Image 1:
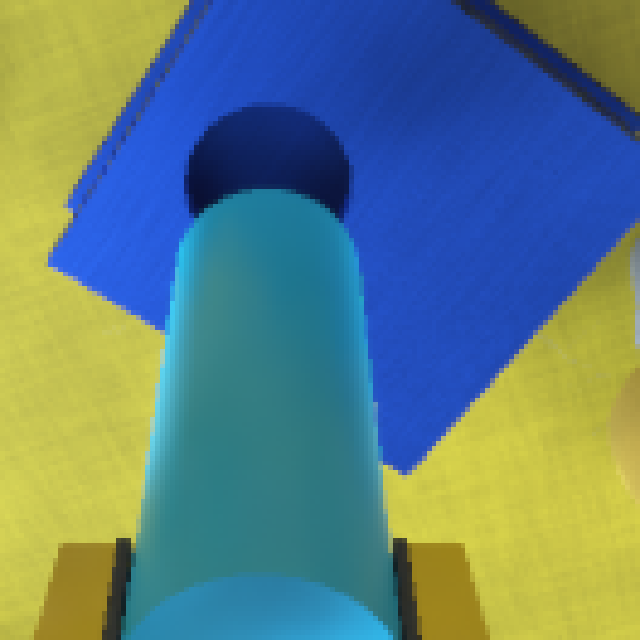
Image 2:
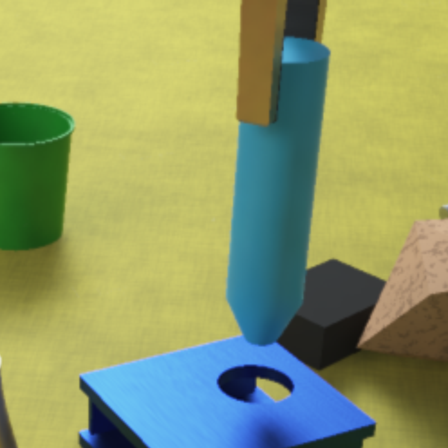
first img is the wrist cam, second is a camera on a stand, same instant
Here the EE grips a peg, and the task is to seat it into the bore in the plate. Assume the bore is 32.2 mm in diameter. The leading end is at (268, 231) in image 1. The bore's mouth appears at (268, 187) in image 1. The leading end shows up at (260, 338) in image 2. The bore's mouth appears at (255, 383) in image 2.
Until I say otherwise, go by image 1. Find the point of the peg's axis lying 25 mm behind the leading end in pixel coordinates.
(267, 294)
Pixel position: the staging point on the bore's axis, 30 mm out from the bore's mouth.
(268, 253)
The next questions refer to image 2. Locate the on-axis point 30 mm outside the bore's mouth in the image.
(261, 320)
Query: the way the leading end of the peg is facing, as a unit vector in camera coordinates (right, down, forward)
[0.00, 0.84, 0.54]
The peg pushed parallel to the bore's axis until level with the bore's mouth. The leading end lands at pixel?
(256, 384)
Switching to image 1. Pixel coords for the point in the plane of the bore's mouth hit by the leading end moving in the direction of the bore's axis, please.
(268, 185)
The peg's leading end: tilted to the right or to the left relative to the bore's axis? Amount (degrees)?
0°
